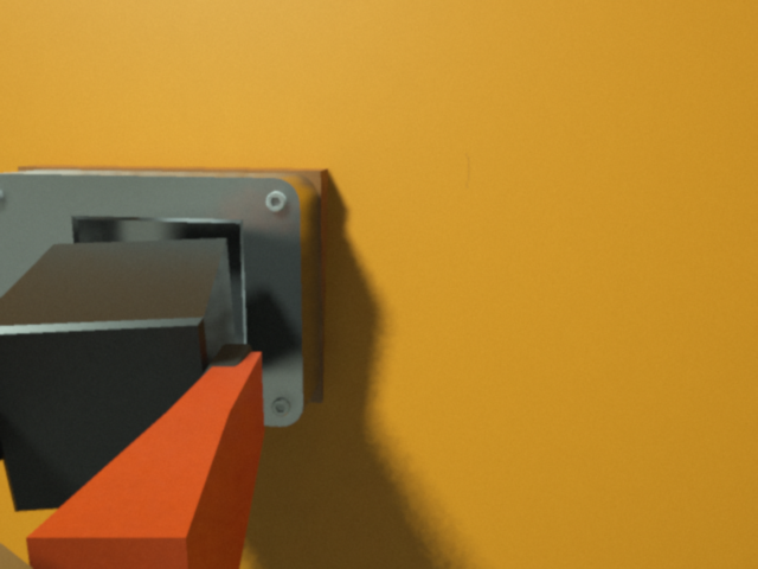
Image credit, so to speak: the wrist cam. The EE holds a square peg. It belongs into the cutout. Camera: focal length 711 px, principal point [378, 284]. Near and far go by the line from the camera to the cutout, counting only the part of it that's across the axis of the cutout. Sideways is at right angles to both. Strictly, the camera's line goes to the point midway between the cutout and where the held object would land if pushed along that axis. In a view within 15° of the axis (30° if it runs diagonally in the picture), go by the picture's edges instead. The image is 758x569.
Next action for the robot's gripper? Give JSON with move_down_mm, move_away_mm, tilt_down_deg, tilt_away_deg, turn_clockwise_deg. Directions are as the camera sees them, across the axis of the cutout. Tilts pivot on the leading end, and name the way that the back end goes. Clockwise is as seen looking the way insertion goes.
{"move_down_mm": -1.2, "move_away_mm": 2.0, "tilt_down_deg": -15, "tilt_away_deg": 8, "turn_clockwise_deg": 0}
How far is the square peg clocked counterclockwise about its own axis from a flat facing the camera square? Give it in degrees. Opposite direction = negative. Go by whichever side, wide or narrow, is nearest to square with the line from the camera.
28
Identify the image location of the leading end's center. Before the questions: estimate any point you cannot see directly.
[152, 315]
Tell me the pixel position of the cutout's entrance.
[160, 305]
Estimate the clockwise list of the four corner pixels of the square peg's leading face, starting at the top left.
[60, 246], [222, 241], [234, 378], [85, 386]
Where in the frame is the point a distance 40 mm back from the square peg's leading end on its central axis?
[111, 405]
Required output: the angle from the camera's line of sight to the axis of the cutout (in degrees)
28°
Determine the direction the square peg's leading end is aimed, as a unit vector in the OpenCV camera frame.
[-0.11, -0.37, 0.92]
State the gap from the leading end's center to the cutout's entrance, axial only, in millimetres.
9.7 mm
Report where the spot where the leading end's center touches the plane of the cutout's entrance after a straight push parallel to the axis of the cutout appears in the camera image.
[169, 306]
